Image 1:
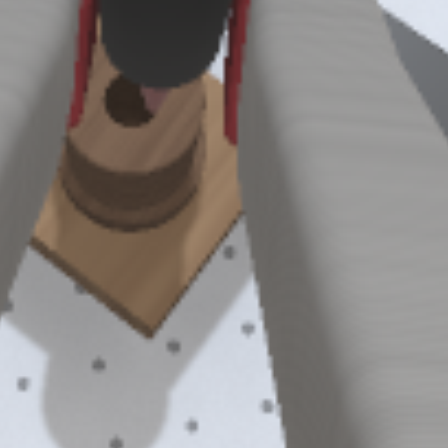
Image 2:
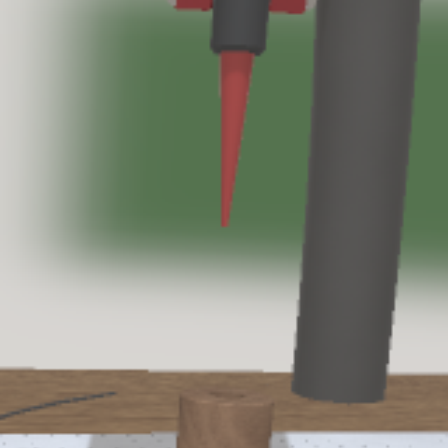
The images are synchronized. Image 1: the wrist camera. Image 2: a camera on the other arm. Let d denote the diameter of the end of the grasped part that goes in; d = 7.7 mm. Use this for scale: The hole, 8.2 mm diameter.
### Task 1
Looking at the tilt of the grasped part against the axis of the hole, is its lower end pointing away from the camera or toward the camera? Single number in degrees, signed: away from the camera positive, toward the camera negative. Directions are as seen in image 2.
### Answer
0
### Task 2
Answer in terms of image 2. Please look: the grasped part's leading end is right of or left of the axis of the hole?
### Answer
left
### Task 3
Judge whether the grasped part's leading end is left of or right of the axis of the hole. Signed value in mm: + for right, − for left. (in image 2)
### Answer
-3.6
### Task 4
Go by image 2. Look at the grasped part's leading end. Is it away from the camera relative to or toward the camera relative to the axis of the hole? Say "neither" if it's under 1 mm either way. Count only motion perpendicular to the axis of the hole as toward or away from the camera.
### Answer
away
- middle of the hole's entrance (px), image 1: (132, 99)
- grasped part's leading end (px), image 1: (153, 106)
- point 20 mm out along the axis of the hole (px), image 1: (133, 70)
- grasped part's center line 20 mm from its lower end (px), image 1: (157, 70)
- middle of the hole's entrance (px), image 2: (227, 395)
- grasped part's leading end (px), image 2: (224, 226)
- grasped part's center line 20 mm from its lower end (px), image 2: (231, 137)
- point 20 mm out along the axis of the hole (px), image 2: (233, 308)
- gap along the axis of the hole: 38.2 mm
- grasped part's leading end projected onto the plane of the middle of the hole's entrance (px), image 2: (212, 388)
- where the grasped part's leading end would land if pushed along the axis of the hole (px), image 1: (148, 157)
